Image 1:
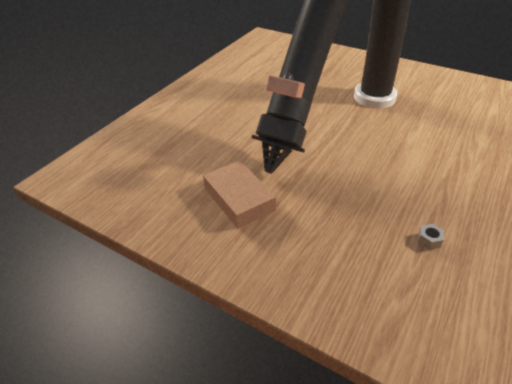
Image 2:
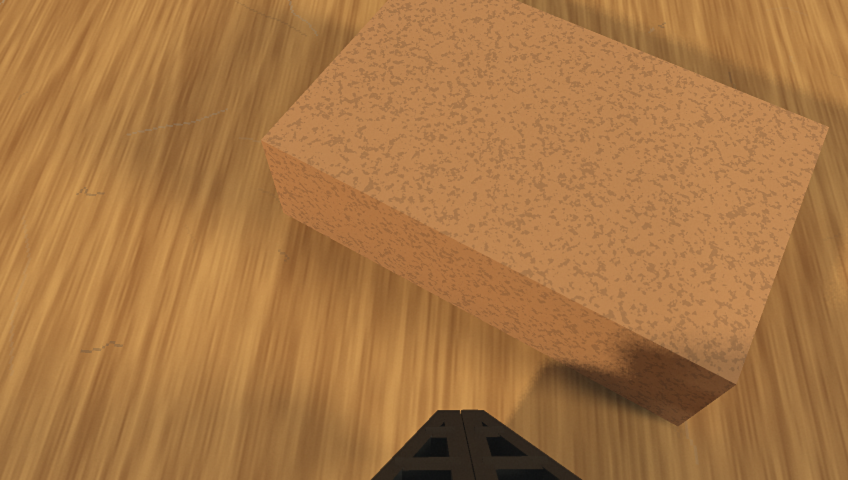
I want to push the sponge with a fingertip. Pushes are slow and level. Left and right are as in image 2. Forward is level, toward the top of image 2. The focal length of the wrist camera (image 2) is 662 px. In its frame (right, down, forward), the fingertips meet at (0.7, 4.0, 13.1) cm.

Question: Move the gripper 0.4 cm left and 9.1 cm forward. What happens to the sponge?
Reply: It slides, and turns clockwise by about 35° (seen from above).
